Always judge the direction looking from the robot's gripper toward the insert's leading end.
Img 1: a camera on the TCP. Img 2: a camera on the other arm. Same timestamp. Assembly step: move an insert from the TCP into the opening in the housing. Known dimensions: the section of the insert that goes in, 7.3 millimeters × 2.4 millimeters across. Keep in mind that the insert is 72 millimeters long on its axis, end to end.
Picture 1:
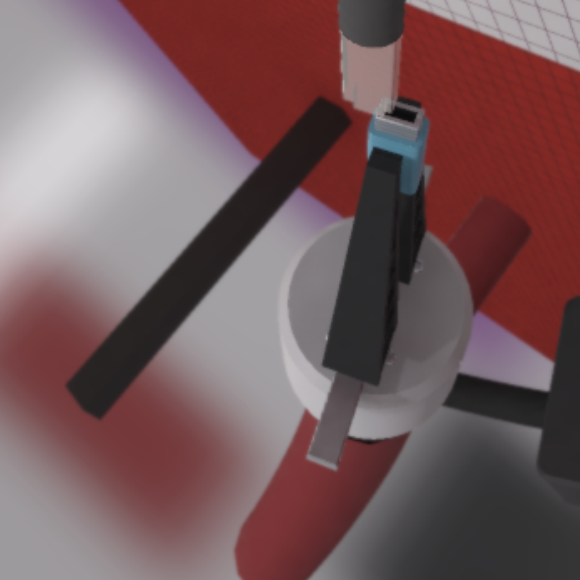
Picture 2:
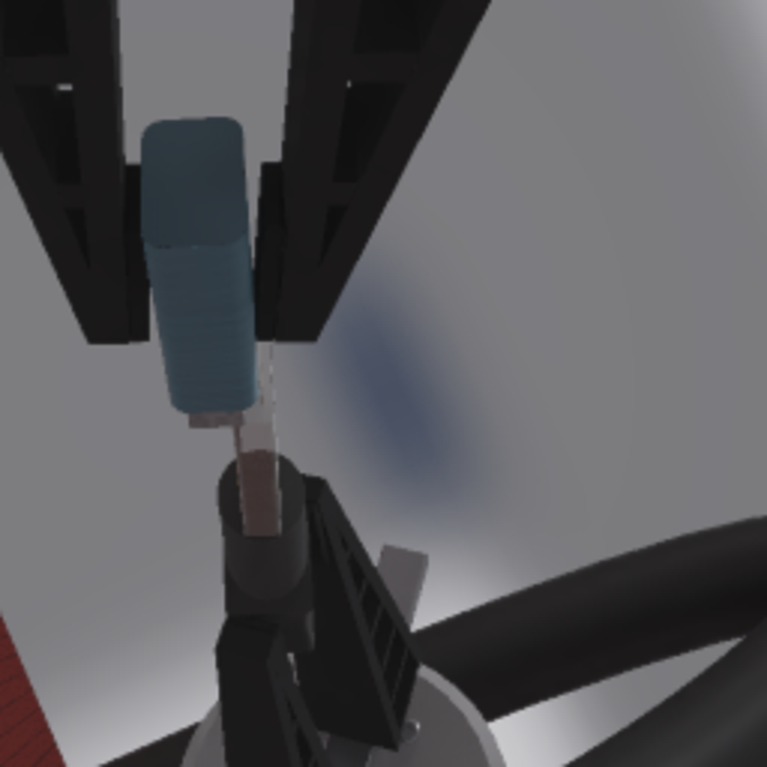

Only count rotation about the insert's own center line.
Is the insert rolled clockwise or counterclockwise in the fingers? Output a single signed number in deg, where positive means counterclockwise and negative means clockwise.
-19
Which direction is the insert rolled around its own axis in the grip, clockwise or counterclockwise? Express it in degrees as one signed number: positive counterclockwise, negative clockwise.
-19
